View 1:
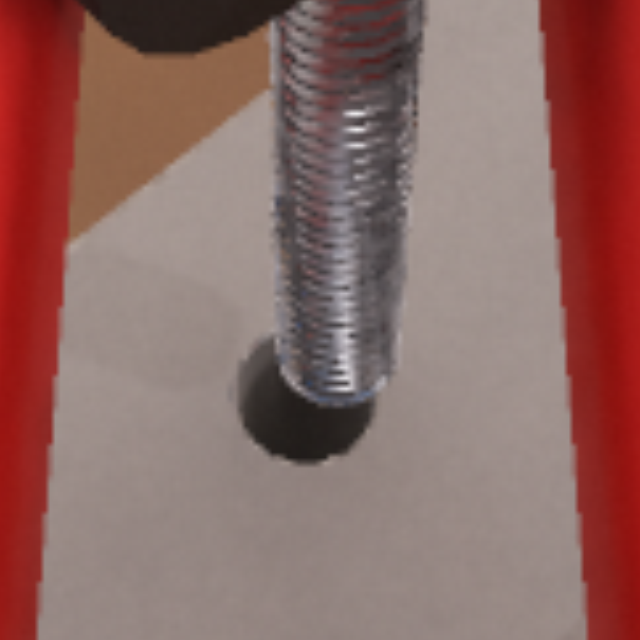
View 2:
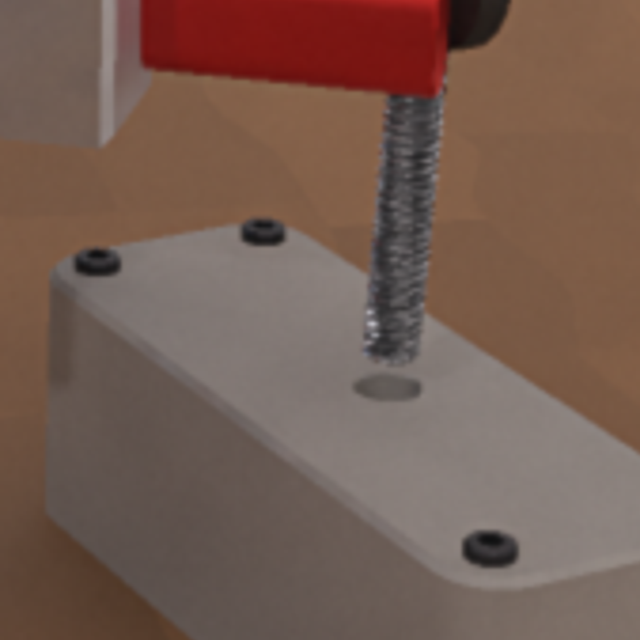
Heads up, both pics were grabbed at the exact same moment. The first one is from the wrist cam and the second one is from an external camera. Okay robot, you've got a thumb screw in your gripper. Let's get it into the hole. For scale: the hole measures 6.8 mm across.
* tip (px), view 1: [337, 350]
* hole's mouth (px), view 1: [306, 391]
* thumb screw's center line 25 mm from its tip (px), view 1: [345, 50]
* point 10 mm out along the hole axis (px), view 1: [305, 302]
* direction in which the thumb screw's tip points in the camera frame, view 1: [0.00, 0.66, 0.75]
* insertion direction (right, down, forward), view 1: [0.00, 0.62, 0.78]
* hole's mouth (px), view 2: [388, 386]
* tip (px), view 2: [390, 353]
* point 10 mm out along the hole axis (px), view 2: [392, 293]
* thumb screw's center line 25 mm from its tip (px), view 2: [412, 118]
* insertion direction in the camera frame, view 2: [-0.01, 0.95, 0.32]
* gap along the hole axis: 4.2 mm
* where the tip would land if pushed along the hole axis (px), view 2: [388, 392]
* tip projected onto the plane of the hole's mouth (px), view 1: [336, 386]

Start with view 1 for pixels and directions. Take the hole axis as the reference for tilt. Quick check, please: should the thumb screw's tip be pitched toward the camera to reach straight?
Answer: No

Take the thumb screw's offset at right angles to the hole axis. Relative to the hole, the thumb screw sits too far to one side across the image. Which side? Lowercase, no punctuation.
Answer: right

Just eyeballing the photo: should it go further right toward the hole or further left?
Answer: It should go further left.
